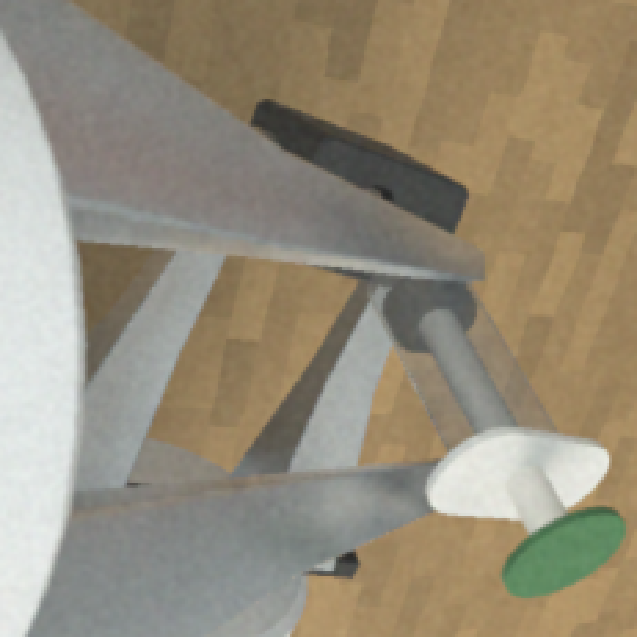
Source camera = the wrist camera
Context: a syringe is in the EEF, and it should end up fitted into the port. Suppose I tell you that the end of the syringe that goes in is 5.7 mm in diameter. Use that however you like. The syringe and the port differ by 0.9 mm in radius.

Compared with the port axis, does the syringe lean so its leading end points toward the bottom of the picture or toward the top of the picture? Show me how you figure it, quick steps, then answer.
Leading end at (367, 196)
50 mm back along its center line: (476, 393)
If it were straight, that would be at (501, 281)
The difference has a component of 117.1 px toward the bottom of the picture
At about 5.74 px/mm, that's 117.1 / 5.74 = 20.4 mm
Its back end leans asin(20.4 / 50) = 24° that way, so its leading end points toward the top of the picture
=> Up
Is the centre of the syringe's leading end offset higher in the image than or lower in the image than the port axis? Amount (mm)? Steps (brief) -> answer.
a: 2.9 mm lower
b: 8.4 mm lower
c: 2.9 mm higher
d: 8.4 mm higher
Leading end at (367, 196), port at (376, 205)
Gap along the axis ≈ 2.8 mm
Pushed straight in, it lands at (361, 193)
Its miss has a component of 14.8 px toward the top of the picture
Scale that way ≈ 5.17 px/mm
Offset = 14.8 / 5.17 = 2.9 mm
=> c
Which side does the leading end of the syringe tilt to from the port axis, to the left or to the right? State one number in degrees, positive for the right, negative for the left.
4
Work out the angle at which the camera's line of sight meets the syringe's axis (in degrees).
45
